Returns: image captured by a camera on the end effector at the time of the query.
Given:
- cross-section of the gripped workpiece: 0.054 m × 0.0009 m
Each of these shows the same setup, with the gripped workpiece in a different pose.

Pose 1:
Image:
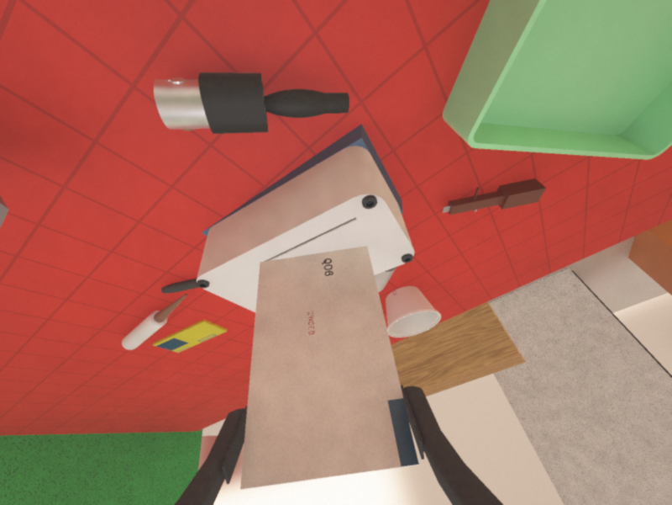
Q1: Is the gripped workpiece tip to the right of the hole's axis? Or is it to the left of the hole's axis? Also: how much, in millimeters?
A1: right, 3 mm
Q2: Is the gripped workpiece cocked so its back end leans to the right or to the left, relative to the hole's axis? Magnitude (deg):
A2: 0°
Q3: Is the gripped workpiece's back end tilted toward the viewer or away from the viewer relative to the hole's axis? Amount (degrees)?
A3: toward, 2°
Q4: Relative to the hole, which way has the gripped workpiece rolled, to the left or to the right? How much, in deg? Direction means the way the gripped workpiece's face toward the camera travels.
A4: right, 24°
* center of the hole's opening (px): [307, 241]
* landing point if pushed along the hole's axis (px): [313, 248]
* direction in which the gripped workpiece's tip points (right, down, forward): [-0.11, -0.77, 0.63]

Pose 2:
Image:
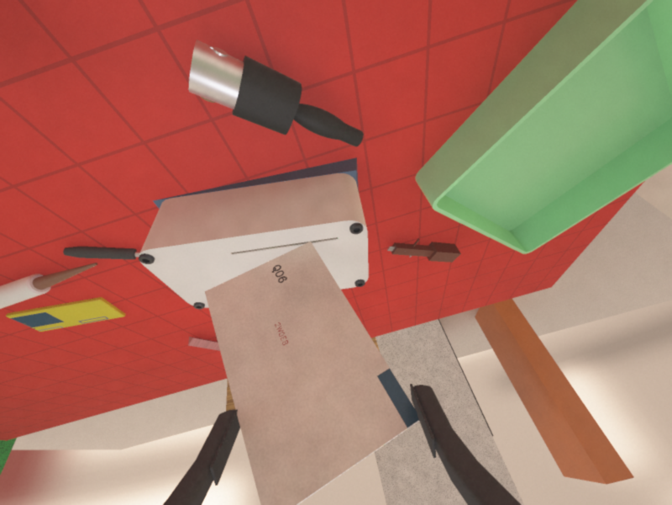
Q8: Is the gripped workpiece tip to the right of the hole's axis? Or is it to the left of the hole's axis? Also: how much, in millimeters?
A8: left, 11 mm
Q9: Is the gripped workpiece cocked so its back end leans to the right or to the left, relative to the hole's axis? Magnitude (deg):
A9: right, 22°
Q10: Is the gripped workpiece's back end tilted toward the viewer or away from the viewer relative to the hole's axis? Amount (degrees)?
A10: toward, 5°
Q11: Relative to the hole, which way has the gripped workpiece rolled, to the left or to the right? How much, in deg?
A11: 0°
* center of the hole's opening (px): [284, 246]
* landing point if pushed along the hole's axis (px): [261, 248]
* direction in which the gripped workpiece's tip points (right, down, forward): [-0.47, -0.69, 0.55]

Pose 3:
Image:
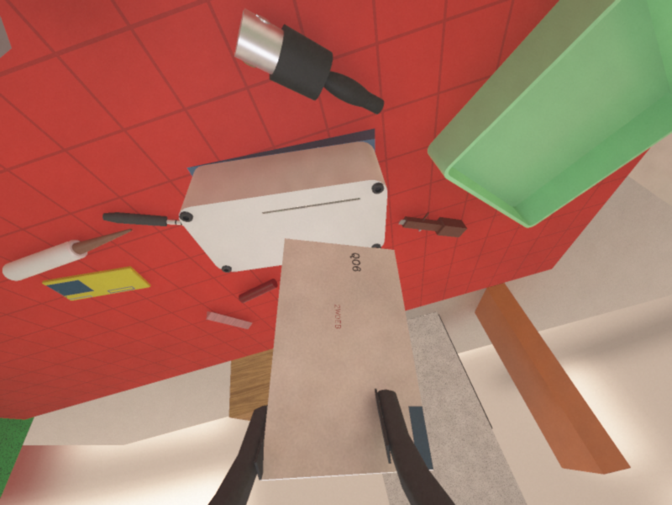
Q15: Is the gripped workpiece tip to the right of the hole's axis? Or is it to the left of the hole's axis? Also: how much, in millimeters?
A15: right, 13 mm
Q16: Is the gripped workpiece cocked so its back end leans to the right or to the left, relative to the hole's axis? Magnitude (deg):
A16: left, 4°
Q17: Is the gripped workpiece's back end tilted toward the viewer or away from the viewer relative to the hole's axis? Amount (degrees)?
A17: away, 3°
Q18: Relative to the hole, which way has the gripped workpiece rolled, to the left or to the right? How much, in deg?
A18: right, 18°
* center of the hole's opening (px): [311, 206]
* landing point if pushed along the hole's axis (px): [335, 202]
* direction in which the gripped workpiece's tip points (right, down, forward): [-0.03, -0.83, 0.56]

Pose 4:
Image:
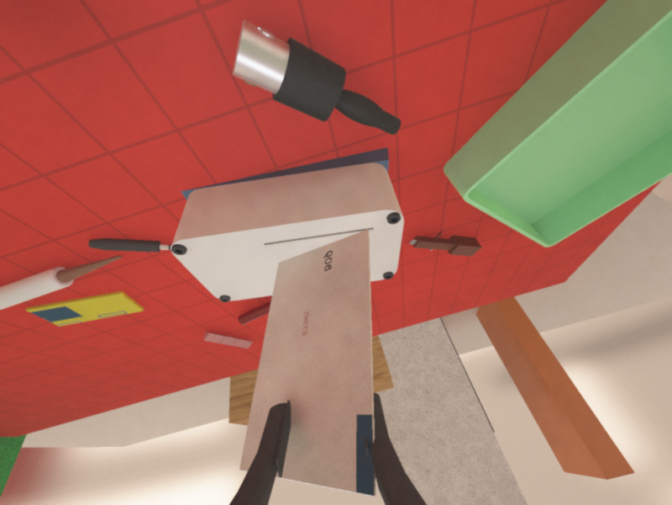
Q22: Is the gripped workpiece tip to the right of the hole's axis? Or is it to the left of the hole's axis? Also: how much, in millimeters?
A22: 0 mm
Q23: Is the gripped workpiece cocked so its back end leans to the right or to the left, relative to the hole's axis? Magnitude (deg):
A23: left, 8°
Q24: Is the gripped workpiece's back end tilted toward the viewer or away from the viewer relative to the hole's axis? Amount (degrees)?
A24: away, 5°
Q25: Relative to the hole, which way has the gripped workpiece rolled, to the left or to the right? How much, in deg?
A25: left, 29°
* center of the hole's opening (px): [318, 236]
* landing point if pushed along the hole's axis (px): [318, 236]
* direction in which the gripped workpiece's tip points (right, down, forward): [0.05, -0.84, 0.54]

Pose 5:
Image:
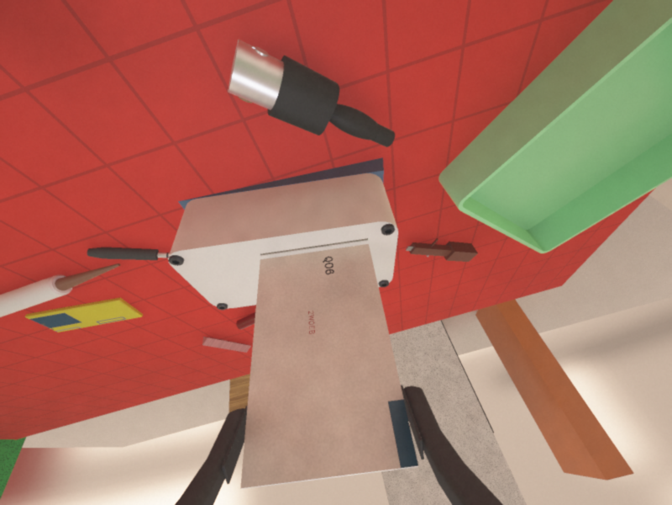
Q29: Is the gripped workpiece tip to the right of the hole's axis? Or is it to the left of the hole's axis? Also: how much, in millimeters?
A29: 0 mm
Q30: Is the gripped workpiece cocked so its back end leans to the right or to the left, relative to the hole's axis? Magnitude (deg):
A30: 0°
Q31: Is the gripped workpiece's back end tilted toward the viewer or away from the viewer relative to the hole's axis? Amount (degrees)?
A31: 0°
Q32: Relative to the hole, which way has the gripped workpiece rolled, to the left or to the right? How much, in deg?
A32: 0°
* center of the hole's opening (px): [314, 247]
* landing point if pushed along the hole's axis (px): [314, 247]
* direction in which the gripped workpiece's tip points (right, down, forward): [-0.10, -0.79, 0.61]

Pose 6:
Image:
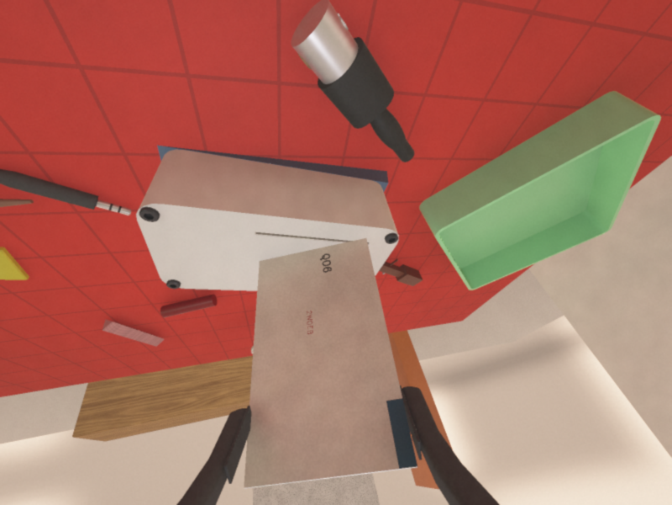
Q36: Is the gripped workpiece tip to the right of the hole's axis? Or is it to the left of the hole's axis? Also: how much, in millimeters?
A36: left, 2 mm
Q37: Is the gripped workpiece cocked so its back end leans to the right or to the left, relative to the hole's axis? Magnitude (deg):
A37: 0°
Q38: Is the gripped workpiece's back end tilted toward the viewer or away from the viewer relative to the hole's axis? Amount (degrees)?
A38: away, 2°
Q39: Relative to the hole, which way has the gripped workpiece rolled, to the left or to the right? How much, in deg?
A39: left, 28°
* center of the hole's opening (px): [315, 238]
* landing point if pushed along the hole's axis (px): [311, 247]
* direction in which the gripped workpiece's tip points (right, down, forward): [-0.11, -0.81, 0.58]

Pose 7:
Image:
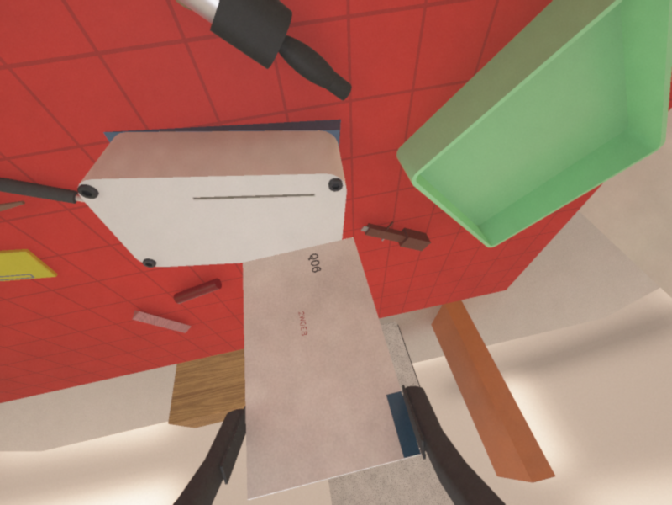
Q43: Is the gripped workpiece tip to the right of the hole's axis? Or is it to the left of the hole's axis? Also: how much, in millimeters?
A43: right, 21 mm
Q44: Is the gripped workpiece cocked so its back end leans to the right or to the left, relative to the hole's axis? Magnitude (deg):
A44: right, 7°
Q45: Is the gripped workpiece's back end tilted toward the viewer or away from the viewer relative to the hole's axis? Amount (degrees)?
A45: away, 2°
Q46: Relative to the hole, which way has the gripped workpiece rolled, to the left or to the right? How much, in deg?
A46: left, 9°
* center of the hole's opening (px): [255, 197]
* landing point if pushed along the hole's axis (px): [298, 223]
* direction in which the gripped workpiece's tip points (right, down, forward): [-0.21, -0.81, 0.55]

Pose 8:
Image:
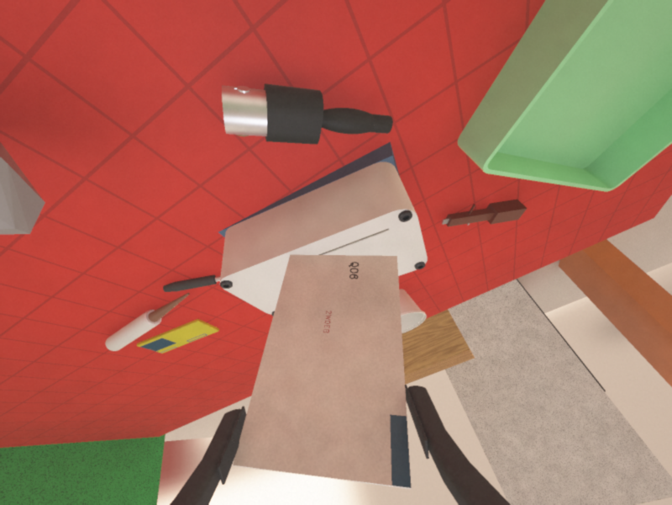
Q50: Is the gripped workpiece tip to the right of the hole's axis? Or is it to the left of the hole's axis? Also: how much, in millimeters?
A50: right, 1 mm
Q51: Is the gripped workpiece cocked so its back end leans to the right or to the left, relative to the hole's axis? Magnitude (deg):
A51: left, 14°
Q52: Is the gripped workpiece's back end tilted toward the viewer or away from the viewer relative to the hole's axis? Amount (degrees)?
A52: toward, 6°
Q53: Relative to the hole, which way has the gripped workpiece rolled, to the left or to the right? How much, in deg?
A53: right, 17°
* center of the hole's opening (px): [339, 248]
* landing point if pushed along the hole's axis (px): [340, 245]
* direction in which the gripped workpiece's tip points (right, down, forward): [0.10, -0.76, 0.64]
